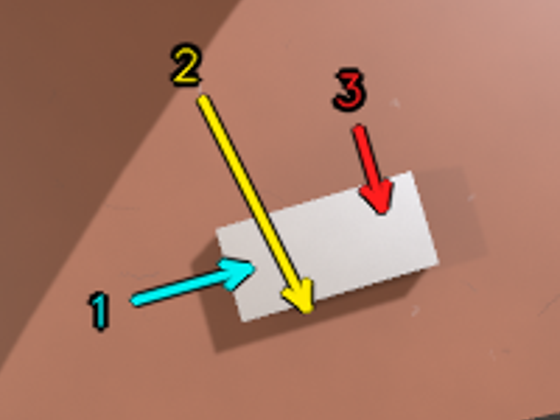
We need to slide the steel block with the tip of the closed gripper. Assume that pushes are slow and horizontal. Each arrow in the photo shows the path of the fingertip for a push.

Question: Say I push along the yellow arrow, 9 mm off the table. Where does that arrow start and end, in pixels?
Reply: From (202, 99) to (306, 307)

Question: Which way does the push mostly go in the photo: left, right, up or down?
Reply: down

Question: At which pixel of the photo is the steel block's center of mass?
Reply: (327, 245)

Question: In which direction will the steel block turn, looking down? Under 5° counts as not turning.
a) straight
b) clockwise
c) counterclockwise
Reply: c
